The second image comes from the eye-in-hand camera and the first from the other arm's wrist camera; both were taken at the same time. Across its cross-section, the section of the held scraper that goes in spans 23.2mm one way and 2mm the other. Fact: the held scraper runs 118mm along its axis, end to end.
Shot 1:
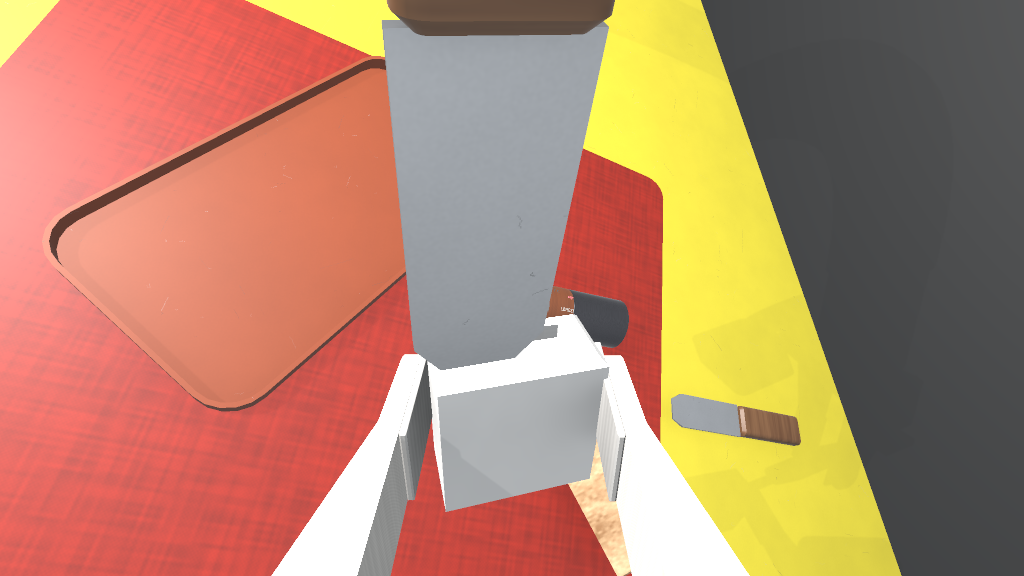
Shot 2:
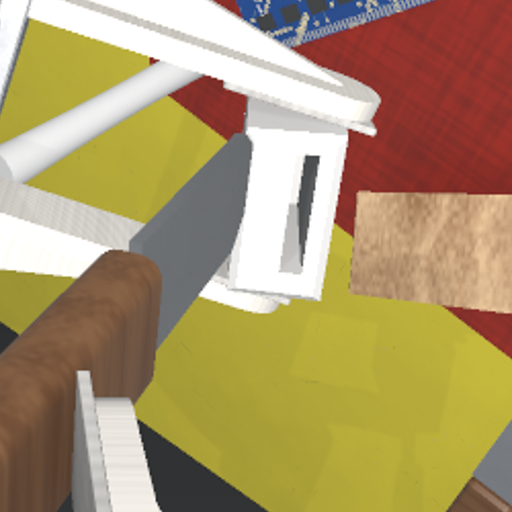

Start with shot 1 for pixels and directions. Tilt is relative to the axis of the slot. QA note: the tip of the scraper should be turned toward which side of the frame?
Right
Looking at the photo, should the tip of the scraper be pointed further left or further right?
It should be pointed further right.
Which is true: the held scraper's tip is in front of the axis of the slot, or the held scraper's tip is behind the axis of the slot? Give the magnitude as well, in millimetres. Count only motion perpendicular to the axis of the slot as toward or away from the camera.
In front, 13 mm
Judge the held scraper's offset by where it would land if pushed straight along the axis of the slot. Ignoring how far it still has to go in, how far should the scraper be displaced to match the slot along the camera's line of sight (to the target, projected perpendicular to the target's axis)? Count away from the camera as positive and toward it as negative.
+13 mm
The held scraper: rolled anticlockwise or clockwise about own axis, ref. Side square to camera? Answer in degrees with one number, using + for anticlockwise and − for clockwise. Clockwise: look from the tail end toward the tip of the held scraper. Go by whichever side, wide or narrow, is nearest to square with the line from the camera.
15
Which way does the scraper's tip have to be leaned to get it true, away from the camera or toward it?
Toward
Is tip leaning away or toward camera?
away
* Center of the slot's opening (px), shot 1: (505, 338)
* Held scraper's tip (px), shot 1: (477, 362)
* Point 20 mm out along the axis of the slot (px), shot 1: (508, 257)
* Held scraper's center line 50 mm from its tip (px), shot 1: (493, 116)
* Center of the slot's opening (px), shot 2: (298, 216)
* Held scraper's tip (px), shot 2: (246, 178)
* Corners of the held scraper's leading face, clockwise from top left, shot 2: (248, 143), (253, 144), (244, 213), (239, 212)
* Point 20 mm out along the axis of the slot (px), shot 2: (301, 261)
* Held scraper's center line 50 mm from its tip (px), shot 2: (154, 286)
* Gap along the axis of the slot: 4 mm
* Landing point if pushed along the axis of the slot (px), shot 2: (246, 170)
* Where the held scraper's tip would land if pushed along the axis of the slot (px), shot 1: (478, 379)
